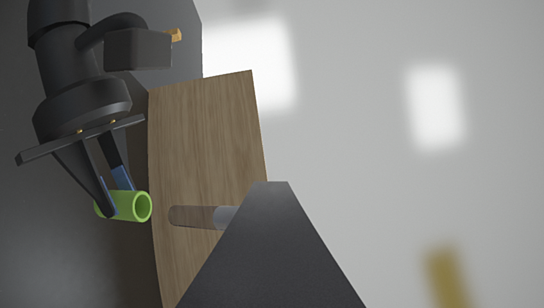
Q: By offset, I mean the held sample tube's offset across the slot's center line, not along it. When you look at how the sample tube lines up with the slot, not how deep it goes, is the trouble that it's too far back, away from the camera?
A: Yes
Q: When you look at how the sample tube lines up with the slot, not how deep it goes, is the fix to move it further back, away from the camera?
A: No
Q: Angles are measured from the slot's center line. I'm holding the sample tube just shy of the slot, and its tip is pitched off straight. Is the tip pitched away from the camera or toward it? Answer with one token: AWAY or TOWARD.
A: AWAY
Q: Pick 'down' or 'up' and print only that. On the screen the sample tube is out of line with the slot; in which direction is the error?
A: down
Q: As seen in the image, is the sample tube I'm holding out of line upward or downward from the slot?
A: downward
